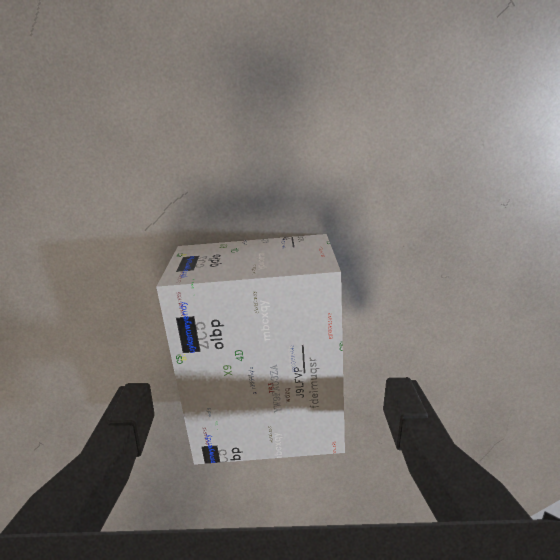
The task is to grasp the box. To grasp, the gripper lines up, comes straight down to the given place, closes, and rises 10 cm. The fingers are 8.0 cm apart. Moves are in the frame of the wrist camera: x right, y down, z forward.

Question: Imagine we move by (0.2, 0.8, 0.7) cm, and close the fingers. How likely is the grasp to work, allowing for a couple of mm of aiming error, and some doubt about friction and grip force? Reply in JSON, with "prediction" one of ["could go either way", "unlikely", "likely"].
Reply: {"prediction": "could go either way"}

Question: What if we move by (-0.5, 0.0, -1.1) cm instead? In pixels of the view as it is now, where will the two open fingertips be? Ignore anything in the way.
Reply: (127, 408) and (376, 402)

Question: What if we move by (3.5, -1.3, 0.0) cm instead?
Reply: (254, 361) and (484, 356)

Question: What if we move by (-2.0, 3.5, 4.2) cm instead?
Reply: (134, 453) and (316, 448)

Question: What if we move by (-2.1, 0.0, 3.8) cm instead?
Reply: (130, 374) and (315, 370)
